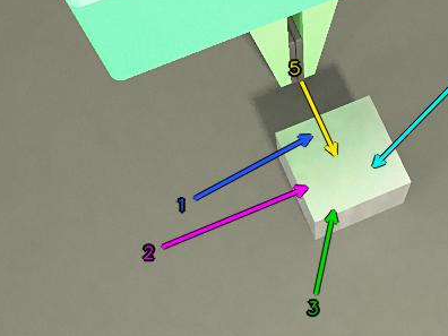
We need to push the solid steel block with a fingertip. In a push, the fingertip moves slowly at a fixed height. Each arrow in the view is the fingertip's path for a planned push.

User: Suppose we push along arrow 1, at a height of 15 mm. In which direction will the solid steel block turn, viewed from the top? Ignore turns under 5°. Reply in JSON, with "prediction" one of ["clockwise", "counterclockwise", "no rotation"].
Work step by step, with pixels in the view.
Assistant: The push goes from (195, 198) to (309, 136).
In the view, it goes mostly right.
The center of mass is at (341, 169). Projected to the push's height, it's at (342, 165).
The push's line passes above the center of mass.
Pushing right, above the center of mass, turns it clockwise.
Answer: {"prediction": "clockwise"}
